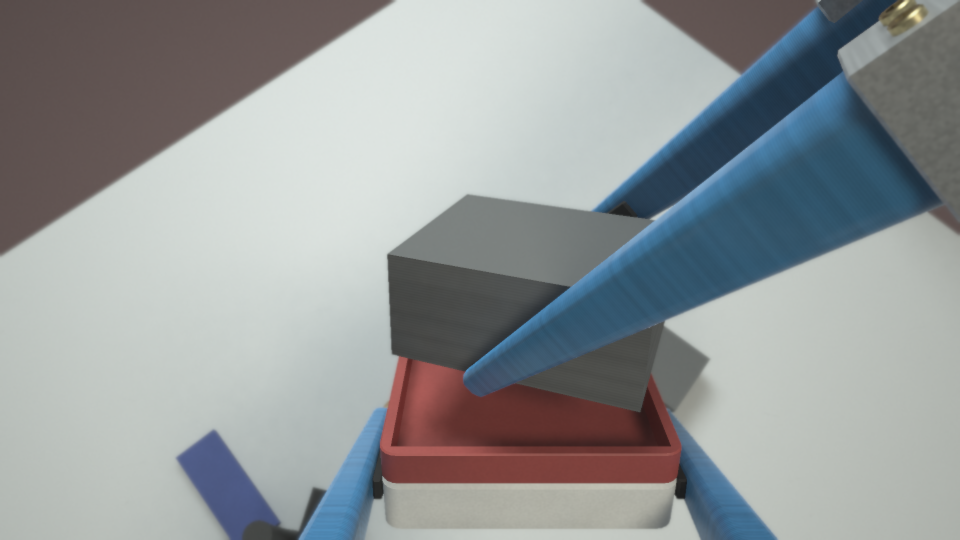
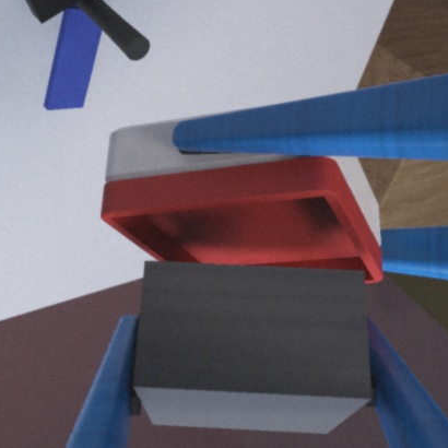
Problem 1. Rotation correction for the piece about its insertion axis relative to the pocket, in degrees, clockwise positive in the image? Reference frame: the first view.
-21
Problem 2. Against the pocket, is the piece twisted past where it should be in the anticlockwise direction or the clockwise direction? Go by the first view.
clockwise
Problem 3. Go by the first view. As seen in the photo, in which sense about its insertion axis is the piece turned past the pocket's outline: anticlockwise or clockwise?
clockwise
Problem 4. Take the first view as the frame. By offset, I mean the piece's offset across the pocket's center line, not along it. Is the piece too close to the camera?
No.
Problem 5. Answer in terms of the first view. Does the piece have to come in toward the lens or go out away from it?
in
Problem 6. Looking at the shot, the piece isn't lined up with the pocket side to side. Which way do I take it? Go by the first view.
Left
